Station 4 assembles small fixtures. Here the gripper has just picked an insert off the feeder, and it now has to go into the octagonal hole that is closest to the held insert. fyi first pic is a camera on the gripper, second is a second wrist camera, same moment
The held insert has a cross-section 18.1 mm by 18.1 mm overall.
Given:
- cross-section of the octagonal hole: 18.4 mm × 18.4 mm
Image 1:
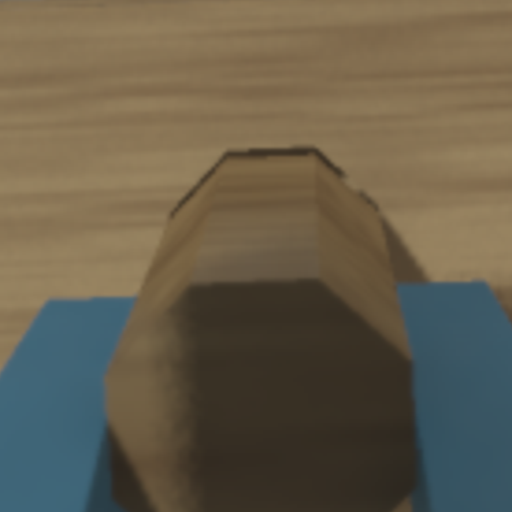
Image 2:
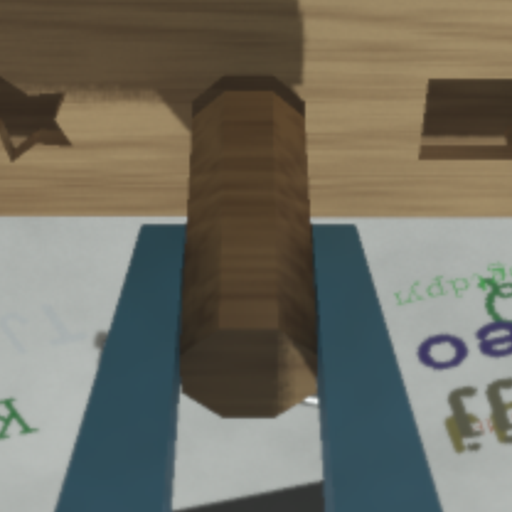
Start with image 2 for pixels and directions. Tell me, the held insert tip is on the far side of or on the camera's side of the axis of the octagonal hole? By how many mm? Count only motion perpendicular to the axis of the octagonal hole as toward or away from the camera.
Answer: 0.0 mm
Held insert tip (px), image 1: [275, 260]
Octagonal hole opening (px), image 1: [276, 252]
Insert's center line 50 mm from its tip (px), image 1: [261, 430]
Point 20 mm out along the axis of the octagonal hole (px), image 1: [272, 301]
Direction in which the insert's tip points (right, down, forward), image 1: [-0.01, -0.15, 0.99]
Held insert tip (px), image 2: [248, 136]
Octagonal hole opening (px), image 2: [248, 120]
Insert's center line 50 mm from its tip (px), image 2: [248, 374]
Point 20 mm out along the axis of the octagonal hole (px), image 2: [248, 201]
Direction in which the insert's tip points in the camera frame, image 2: [0.00, -0.68, 0.73]
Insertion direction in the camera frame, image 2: [0.00, -0.68, 0.73]
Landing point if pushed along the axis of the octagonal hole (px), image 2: [248, 120]
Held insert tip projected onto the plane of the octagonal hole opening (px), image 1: [276, 251]
